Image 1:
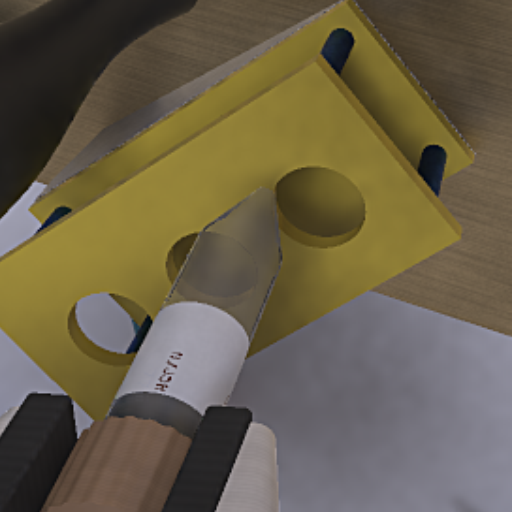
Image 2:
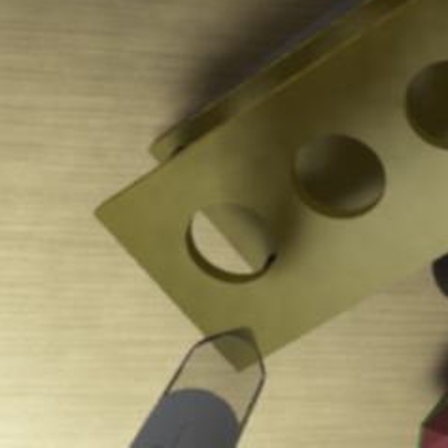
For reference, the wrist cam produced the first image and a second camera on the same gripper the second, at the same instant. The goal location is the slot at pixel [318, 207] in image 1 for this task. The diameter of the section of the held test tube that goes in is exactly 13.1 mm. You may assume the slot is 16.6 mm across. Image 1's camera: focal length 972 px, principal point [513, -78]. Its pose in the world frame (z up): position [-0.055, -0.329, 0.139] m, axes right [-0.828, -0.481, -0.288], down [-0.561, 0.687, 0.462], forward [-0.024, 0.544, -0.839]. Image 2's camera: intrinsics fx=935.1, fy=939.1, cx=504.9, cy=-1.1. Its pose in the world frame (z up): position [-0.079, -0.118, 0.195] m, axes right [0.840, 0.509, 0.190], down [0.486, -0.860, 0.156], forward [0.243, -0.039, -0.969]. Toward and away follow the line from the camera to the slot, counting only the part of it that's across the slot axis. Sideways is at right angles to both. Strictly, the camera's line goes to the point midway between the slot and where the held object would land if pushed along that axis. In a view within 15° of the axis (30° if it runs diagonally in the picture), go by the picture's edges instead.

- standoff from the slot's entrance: 11 mm

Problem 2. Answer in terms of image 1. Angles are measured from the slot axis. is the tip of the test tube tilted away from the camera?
no

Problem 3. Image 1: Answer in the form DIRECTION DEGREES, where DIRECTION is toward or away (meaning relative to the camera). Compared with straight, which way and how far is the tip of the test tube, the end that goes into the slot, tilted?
toward 10
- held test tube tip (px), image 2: [244, 334]
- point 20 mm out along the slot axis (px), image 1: [286, 286]
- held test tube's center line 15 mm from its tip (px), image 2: [217, 384]
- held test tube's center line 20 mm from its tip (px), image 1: [218, 297]
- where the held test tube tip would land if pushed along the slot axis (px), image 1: [284, 155]
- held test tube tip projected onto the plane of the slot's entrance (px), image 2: [264, 293]

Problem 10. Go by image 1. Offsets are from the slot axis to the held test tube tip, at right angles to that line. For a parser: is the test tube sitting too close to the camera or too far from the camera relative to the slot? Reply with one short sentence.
It is too close to the camera.

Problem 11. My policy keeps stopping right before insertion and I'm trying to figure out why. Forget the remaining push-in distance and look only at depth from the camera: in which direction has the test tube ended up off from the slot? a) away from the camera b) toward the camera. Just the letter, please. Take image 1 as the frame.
b

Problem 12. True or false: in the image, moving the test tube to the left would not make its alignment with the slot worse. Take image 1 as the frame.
False
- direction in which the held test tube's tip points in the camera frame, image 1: [0.10, -0.47, 0.87]
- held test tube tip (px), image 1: [265, 195]
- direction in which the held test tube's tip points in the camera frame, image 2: [0.00, -0.16, 0.99]
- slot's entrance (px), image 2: [231, 244]
